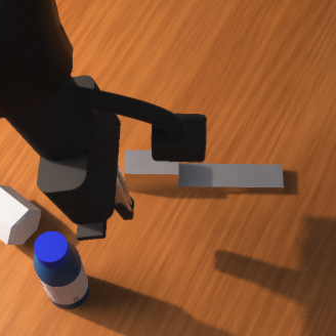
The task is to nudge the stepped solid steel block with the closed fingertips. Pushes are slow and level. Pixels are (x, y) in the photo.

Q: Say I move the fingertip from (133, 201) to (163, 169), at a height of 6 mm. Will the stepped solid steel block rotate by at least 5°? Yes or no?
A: Yes
